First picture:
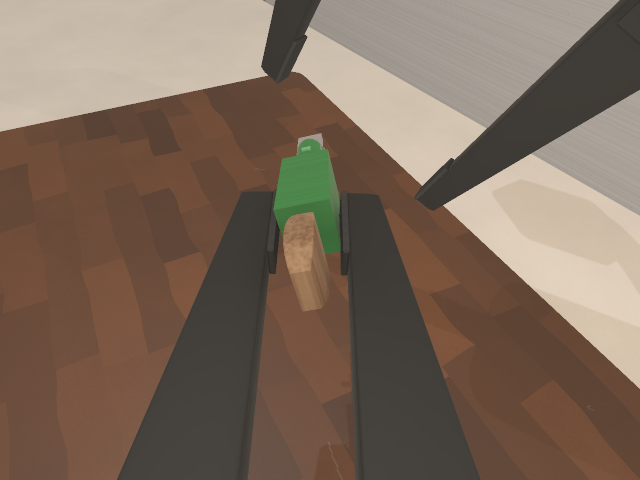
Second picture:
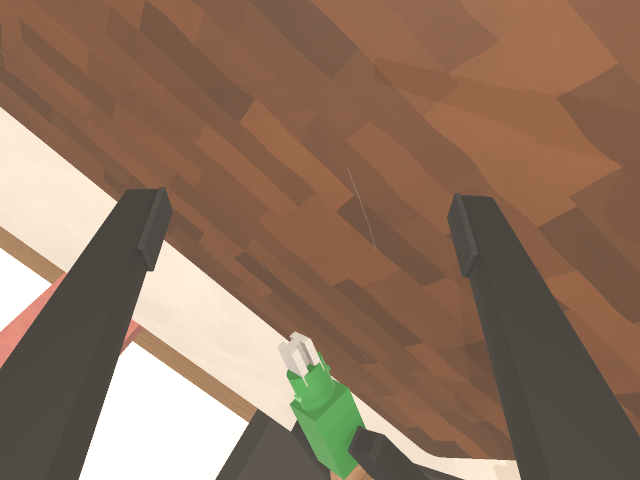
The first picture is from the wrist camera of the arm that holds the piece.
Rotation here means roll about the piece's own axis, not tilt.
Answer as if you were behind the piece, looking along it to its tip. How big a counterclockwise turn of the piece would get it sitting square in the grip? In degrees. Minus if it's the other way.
-14
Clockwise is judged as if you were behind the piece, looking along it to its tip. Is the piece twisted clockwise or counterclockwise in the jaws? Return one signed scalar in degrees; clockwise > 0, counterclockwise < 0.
-14
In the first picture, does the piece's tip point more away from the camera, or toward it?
Away
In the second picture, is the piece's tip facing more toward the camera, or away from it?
Toward
